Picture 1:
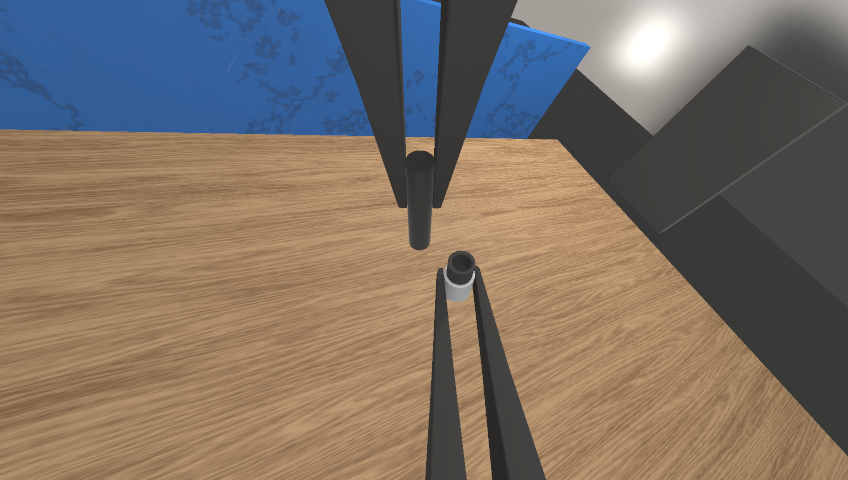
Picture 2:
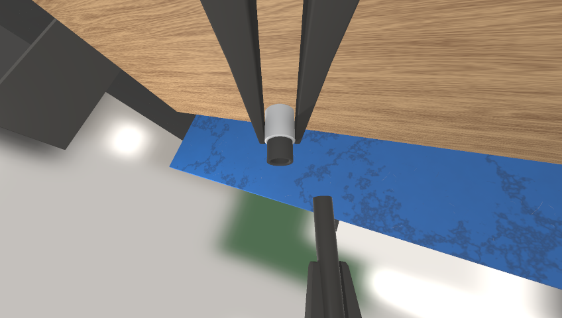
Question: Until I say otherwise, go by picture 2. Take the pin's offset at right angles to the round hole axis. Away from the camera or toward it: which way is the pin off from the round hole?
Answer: away
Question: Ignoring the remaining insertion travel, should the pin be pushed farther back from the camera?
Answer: No.
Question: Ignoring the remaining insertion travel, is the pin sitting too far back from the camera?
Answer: Yes.
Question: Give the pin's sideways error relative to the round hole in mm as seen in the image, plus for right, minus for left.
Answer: +22.7 mm
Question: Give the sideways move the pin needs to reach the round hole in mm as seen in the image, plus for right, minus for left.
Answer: -22.7 mm
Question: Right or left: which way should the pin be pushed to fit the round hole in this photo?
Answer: It should be pushed to the left.
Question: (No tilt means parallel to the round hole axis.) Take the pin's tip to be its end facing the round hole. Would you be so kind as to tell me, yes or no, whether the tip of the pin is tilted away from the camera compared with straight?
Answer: Yes
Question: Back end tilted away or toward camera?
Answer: toward
